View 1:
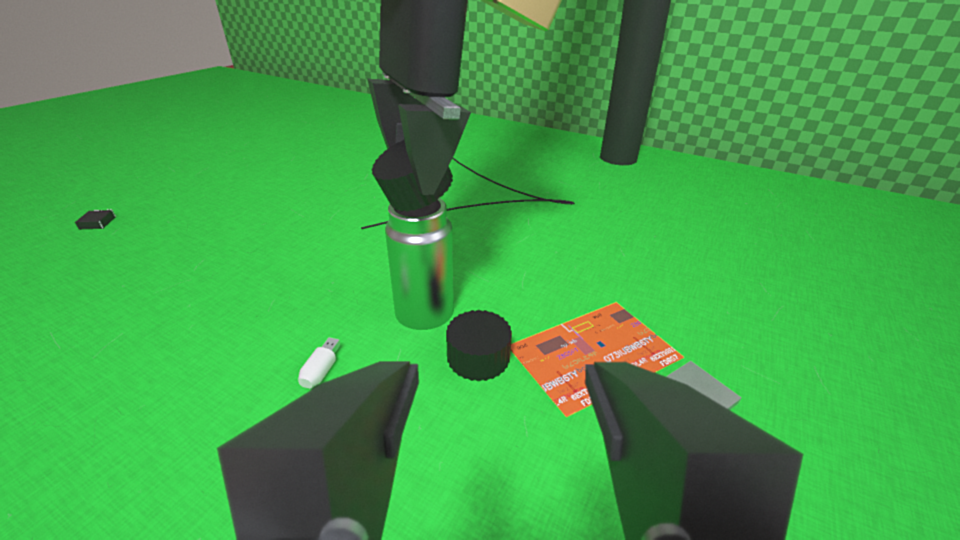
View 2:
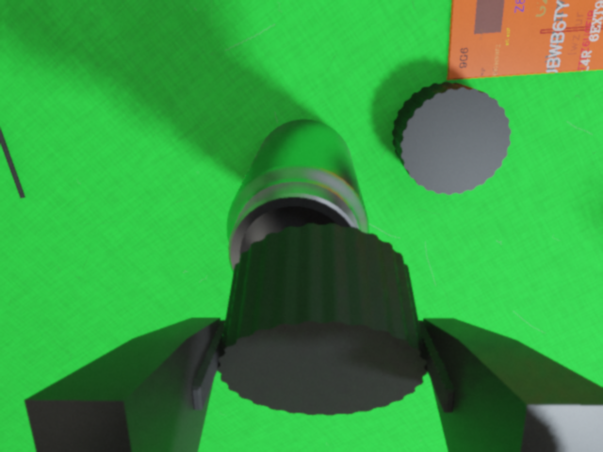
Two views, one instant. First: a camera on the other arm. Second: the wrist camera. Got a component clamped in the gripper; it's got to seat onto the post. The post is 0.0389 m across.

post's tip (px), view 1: x=417, y=205
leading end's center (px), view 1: x=420, y=188
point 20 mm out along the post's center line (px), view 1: x=415, y=177
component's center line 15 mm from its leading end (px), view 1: x=411, y=169
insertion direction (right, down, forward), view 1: [-0.02, 0.82, 0.57]
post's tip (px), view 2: x=295, y=257
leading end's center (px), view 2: x=320, y=284
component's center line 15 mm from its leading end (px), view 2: x=320, y=337
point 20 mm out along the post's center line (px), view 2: x=291, y=296
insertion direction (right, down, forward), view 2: [0.03, -0.41, 0.91]
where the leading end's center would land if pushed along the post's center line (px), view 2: x=320, y=255
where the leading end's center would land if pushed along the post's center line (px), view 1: x=422, y=210
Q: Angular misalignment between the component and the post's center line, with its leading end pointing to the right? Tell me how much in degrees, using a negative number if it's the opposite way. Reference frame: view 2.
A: -1
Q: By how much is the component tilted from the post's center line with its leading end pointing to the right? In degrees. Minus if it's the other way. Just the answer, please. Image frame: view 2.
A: -1
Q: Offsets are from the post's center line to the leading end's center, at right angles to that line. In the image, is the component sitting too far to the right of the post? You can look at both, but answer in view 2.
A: Yes
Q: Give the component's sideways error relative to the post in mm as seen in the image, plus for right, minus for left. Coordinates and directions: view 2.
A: +7.2 mm
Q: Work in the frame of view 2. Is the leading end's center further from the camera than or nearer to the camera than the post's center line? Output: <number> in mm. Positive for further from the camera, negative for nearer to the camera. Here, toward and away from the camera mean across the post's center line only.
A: -1.3
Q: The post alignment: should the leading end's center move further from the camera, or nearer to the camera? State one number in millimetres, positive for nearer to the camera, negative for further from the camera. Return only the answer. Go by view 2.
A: -1.3
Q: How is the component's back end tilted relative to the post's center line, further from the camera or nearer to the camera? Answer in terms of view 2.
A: further
